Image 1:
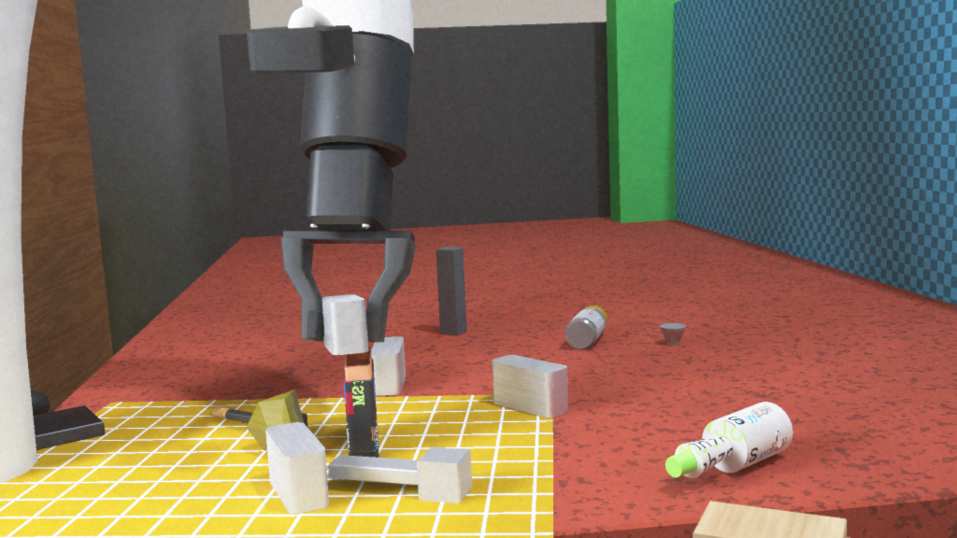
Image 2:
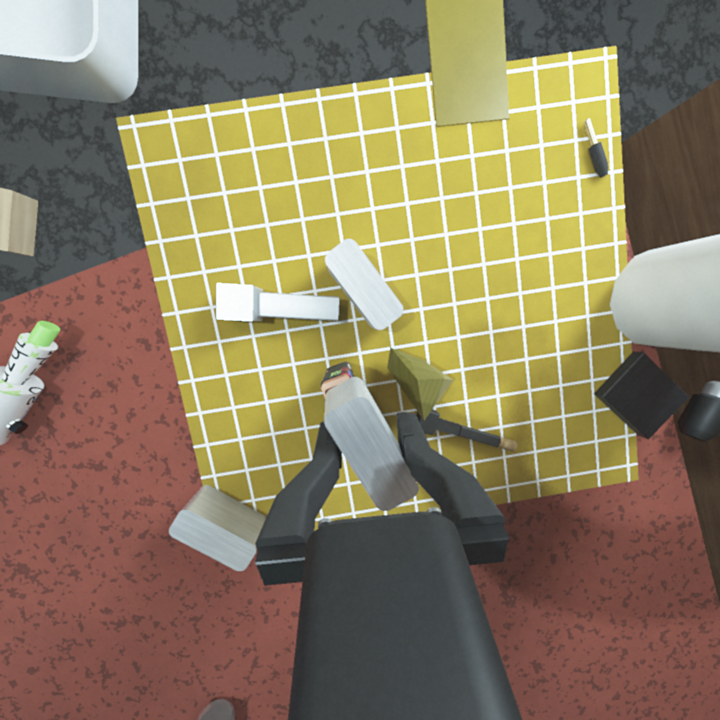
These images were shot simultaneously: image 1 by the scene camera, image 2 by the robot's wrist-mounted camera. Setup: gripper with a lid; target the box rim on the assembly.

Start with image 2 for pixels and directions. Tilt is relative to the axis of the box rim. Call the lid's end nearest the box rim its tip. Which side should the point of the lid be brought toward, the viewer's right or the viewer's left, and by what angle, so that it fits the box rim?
The viewer's right, 2°
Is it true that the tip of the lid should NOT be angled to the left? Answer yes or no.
yes
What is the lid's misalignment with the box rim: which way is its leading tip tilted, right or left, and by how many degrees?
Left, 2 degrees
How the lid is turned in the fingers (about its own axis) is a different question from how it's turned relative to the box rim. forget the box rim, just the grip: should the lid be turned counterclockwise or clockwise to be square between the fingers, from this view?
clockwise
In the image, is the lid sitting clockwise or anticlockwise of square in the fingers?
anticlockwise
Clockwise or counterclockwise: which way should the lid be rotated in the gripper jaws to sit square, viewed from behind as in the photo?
Clockwise
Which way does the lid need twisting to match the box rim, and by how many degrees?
Clockwise, 9°
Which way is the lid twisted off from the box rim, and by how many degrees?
Counterclockwise, 9°
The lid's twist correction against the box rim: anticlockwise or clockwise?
The twist correction is clockwise.
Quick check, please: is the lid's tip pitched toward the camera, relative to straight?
Yes
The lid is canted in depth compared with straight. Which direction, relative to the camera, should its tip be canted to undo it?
Away from the camera
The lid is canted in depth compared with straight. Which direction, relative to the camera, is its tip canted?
Toward the camera
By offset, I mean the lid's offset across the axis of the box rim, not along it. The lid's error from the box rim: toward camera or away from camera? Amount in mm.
Away from camera, 1.9 mm.
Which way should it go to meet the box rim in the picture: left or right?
Left
